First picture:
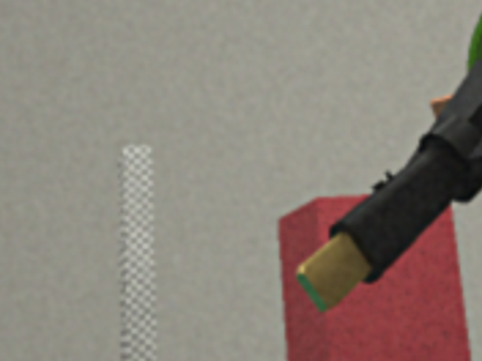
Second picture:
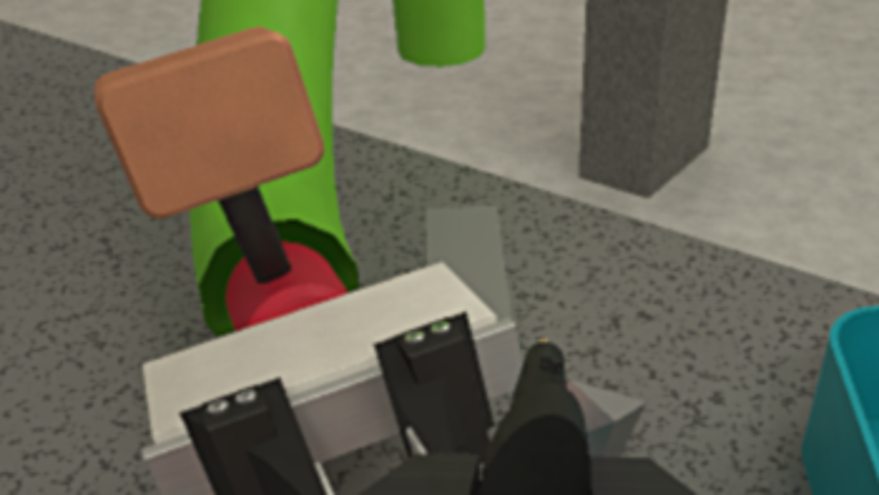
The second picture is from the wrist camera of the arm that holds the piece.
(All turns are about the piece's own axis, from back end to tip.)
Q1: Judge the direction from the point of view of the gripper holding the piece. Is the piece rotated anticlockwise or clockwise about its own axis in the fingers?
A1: clockwise
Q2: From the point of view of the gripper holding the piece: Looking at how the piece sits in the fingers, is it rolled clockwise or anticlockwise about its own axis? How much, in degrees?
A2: 16.9 degrees clockwise
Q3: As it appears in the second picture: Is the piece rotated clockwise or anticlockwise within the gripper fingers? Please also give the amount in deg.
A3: 16.9 degrees clockwise
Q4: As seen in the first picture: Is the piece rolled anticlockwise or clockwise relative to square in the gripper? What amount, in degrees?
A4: 16.9 degrees anticlockwise
